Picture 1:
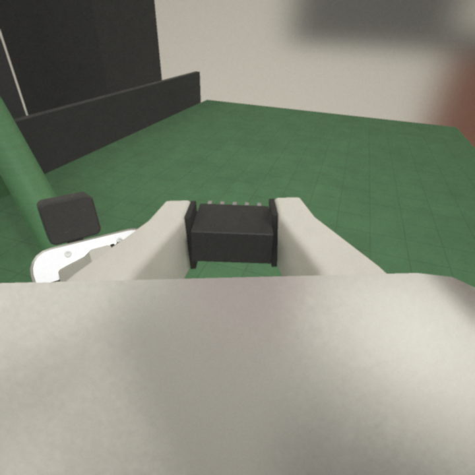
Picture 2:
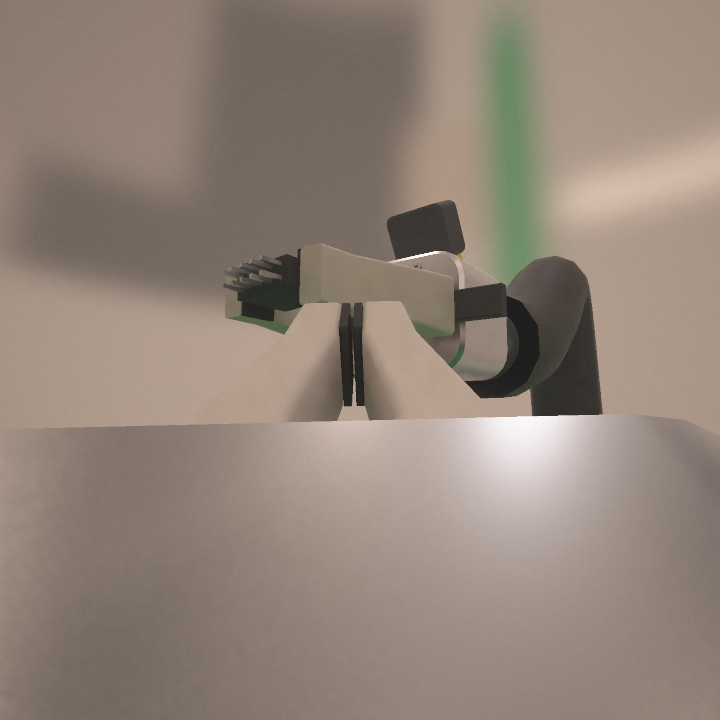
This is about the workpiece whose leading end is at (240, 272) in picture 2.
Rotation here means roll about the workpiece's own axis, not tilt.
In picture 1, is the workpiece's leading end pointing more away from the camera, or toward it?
Away
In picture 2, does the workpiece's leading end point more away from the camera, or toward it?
Toward
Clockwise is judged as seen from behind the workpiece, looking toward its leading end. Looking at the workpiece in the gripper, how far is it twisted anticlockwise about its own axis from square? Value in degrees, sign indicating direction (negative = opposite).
-4
